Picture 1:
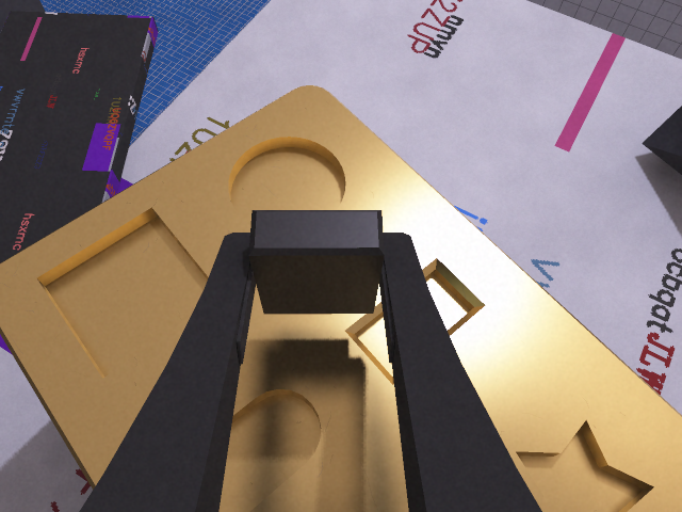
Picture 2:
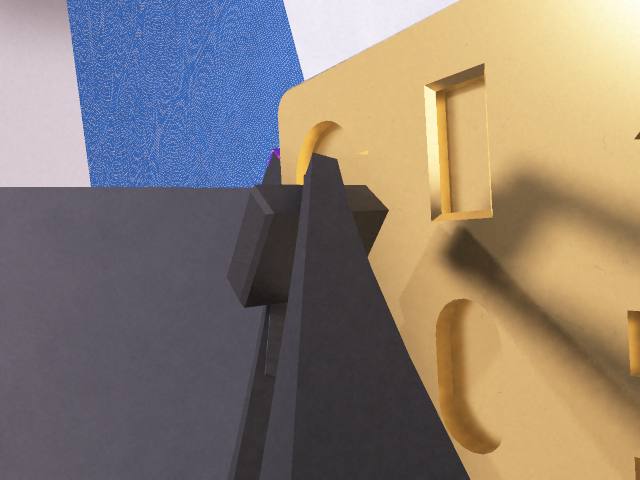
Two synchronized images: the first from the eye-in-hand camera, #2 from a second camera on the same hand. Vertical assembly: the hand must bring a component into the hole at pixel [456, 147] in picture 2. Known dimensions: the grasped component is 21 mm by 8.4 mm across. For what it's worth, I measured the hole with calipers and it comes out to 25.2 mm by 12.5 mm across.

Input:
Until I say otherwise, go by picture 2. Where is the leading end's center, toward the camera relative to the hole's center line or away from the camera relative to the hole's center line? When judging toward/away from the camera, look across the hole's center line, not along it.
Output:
away
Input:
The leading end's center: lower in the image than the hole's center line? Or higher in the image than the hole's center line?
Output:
lower
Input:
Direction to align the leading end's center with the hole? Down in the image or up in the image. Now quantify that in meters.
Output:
up, 0.0183 m
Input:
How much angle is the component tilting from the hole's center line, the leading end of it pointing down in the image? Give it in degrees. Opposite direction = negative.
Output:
0
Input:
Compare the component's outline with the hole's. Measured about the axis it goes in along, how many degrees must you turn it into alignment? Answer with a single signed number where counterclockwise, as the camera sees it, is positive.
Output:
+39 degrees
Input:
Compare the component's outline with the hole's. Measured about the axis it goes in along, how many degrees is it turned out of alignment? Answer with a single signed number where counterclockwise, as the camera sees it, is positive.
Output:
-39 degrees
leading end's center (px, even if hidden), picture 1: [318, 295]
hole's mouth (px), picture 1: [416, 317]
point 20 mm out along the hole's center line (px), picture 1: [430, 278]
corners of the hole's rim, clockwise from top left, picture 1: [354, 331], [436, 266], [475, 304], [393, 374]
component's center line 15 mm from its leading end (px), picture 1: [317, 260]
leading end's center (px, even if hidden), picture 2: [361, 240]
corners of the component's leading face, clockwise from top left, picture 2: [370, 191], [388, 211], [353, 287], [338, 266]
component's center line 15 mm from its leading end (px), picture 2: [297, 245]
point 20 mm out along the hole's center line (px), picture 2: [376, 142]
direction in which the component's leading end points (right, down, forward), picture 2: [0.84, -0.05, 0.54]
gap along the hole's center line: 0.0147 m
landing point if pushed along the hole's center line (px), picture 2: [416, 237]
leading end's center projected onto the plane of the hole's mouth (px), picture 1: [319, 323]
